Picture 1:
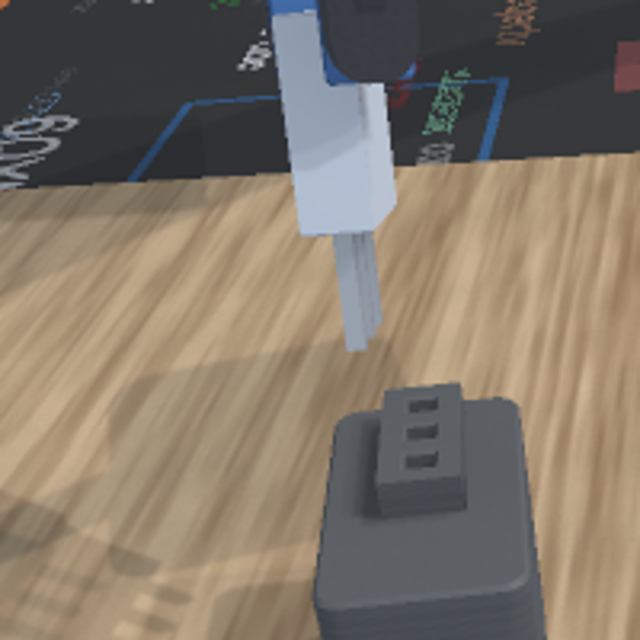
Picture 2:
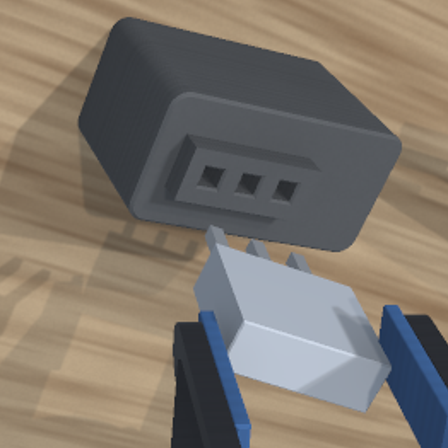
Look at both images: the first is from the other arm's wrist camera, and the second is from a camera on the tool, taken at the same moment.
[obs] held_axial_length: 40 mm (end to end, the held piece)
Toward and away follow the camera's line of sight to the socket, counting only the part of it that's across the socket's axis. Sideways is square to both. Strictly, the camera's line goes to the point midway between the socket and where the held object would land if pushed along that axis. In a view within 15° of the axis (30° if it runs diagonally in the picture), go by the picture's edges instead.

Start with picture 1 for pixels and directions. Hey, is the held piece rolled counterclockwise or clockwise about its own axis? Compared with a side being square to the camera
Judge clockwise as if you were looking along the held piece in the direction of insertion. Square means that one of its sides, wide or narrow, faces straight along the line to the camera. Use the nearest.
clockwise
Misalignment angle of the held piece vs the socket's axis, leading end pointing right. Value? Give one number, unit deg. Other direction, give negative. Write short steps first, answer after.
Leading end at (365, 336)
20 mm back along its center line: (346, 178)
If it were straight, that would be at (339, 187)
The difference has a component of 8.6 px right
At about 8.0 px/mm, that's 8.6 / 8.0 = 1.1 mm
Its back end leans asin(1.1 / 20) = 3° that way, so its leading end points left
So: -3
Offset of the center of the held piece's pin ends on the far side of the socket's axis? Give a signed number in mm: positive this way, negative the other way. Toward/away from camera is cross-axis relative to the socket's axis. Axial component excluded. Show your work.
Picture 1: leading end at (365, 336), socket at (420, 430)
Picture 2: leading end at (254, 246), socket at (249, 185)
Let g be the gap along the axis, d the offset away from picture 1's camera, and s the offset to the right in picture 1
s ≈ -5.0 mm
In picture 1 it looks 13.2 mm out along the axis: 0.89 g + 0.46 d + 0.01 s = 13.2
In picture 2 it looks 9.0 mm out along the axis: 0.63 g - 0.59 d - 0.51 s = 9.0
Solving: g = 13.2 mm, d = 3.2 mm
So: 3.2
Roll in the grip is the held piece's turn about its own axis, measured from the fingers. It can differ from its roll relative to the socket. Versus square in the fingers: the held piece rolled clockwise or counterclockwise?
clockwise
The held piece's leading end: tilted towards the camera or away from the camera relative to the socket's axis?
towards
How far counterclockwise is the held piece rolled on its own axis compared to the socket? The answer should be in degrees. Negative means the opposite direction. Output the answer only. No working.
-3
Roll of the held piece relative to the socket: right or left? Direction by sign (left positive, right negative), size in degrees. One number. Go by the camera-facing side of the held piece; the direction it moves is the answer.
3
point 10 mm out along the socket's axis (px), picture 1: (409, 363)
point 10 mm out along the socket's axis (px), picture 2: (270, 213)
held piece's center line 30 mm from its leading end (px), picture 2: (291, 334)
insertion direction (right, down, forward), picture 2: [-0.26, -0.56, 0.79]
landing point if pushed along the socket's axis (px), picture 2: (226, 208)
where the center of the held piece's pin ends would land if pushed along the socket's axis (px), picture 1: (382, 426)
